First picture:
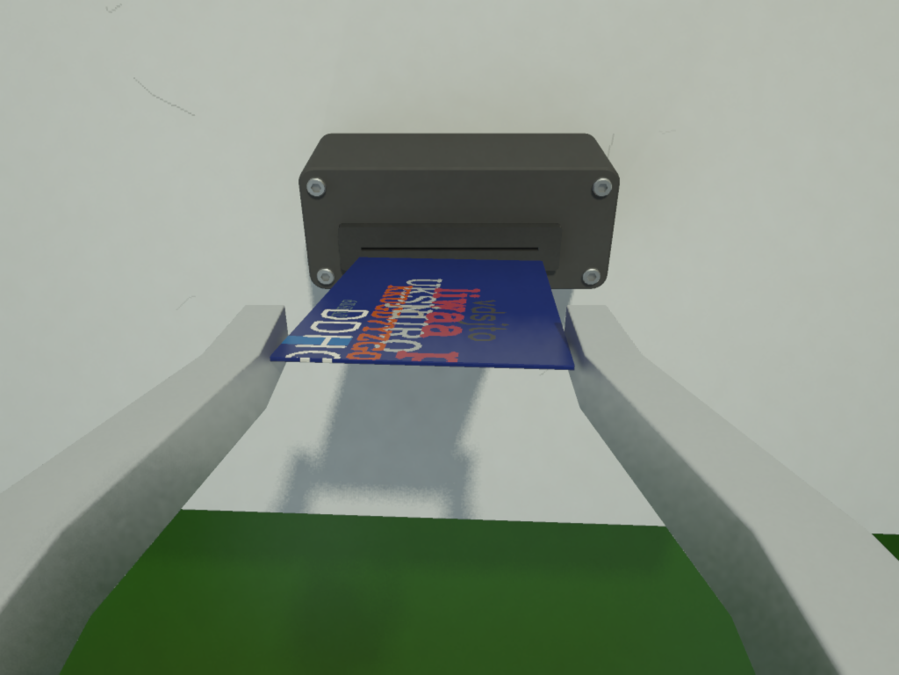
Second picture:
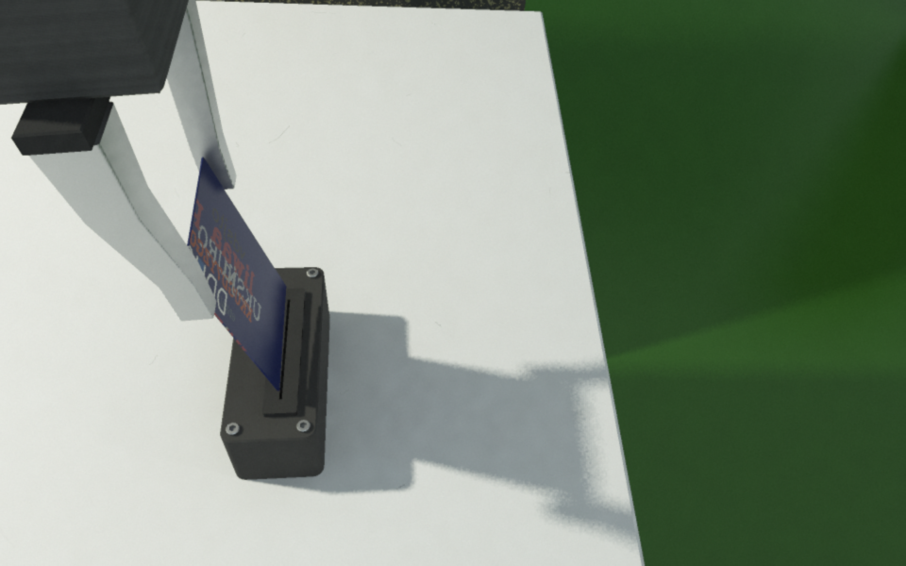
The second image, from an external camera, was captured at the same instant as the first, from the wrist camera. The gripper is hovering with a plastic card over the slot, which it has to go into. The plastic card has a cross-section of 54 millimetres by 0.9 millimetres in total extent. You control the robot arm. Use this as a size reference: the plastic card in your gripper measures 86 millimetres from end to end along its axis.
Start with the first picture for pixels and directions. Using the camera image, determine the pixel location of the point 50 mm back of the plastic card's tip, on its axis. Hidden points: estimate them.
(436, 307)
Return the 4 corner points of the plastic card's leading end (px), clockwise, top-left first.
(364, 257), (537, 260), (537, 263), (364, 260)
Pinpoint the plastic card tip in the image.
(450, 260)
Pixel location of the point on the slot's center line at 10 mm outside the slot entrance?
(450, 263)
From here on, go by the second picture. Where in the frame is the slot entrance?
(284, 346)
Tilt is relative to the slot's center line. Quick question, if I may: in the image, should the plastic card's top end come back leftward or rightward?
It should come back 14° rightward.
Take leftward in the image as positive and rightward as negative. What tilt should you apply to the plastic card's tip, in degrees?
14°
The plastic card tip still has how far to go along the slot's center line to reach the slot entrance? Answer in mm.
8 mm
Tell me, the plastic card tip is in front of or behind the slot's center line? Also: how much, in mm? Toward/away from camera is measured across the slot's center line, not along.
0 mm
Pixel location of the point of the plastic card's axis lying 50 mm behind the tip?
(235, 271)
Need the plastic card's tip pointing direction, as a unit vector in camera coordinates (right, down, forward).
[0.17, 0.56, 0.81]
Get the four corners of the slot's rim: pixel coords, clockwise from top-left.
(287, 301), (290, 301), (282, 397), (279, 397)
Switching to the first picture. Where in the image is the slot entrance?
(450, 249)
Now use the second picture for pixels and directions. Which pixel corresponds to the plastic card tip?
(282, 336)
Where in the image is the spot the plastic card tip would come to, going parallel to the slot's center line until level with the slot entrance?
(284, 346)
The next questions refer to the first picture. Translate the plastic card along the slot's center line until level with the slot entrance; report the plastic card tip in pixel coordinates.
(450, 248)
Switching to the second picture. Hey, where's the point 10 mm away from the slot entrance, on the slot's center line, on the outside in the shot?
(281, 334)
